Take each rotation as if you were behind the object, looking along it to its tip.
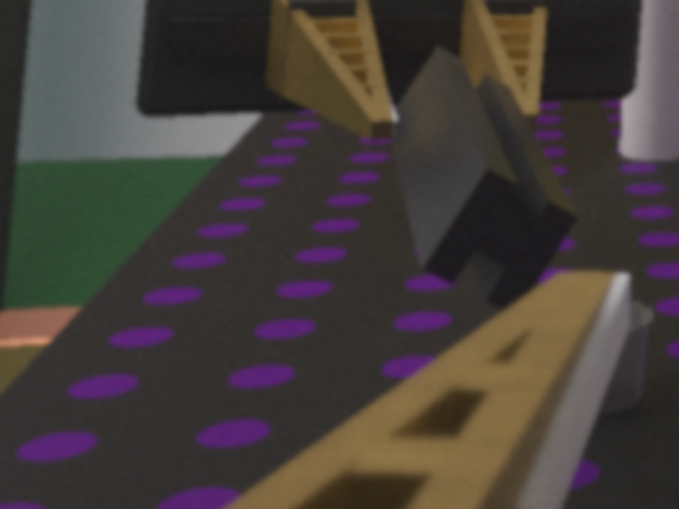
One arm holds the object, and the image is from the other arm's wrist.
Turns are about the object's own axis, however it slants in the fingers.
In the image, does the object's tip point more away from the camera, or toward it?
toward
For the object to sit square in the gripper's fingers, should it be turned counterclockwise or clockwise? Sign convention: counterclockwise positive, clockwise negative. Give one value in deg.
-30
